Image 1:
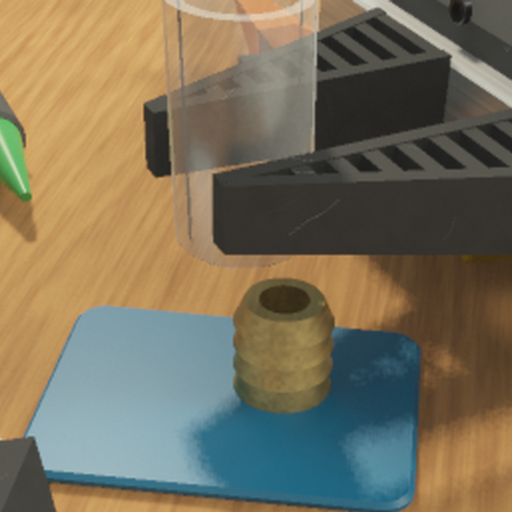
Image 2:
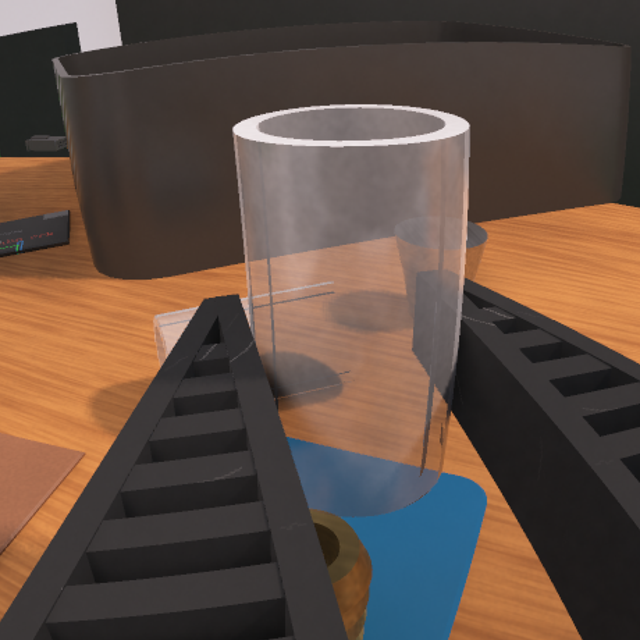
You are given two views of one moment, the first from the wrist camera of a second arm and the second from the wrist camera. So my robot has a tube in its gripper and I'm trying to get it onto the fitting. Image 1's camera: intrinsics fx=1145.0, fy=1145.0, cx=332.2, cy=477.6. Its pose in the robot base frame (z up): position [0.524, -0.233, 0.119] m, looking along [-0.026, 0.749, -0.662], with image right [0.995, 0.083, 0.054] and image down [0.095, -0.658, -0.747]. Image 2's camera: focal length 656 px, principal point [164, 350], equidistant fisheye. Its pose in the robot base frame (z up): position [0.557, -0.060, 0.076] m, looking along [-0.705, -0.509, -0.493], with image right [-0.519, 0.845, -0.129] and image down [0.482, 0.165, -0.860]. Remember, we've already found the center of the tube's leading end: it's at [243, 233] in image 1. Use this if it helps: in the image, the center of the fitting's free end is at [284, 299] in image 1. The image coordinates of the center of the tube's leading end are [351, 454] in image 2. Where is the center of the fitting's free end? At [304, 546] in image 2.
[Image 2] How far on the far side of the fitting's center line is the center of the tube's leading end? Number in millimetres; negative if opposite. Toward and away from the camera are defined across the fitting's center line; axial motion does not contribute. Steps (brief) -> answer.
Image 2: bottom at [351, 454], fitting at [304, 546]
Image 1: bottom at [243, 233], fitting at [284, 299]
Let g be the gap along the axis, d the offset away from image 2's camera, and s the offset to the right in image 2
s ≈ 5.0 mm
In image 2 it looks 10.4 mm out along the axis: 0.67 g + 0.74 d - 0.04 s = 10.4
In image 1 it looks 9.9 mm out along the axis: 0.84 g - 0.13 d + 0.53 s = 9.9
Solving: g = 9.5 mm, d = 5.7 mm
Final answer: 5.7

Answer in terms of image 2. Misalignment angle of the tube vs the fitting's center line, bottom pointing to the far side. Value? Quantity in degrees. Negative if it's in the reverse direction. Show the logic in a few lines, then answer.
Bottom at [351, 454]
30 mm back along its center line: [353, 192]
If it were straight, that would be at [355, 193]
The difference has a component of 1.7 px to the far side
At about 3.25 px/mm, that's 1.7 / 3.25 = 0.5 mm
Its top leans asin(0.5 / 30) = 1° that way, so its bottom points to the near side
Final answer: -1

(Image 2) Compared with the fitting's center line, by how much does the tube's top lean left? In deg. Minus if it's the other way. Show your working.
Bottom at [351, 454]
30 mm back along its center line: [353, 192]
If it were straight, that would be at [355, 193]
The difference has a component of 1.4 px left
At about 10.87 px/mm, that's 1.4 / 10.87 = 0.1 mm
Its top leans asin(0.1 / 30) = 0° that way
Final answer: 0
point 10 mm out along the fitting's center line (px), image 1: [286, 243]
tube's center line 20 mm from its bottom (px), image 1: [241, 109]
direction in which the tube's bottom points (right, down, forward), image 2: [0.13, 0.87, 0.48]
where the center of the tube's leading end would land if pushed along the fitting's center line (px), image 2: [348, 513]
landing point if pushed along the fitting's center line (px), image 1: [243, 285]

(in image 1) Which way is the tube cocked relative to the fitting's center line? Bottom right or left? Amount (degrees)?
1° right
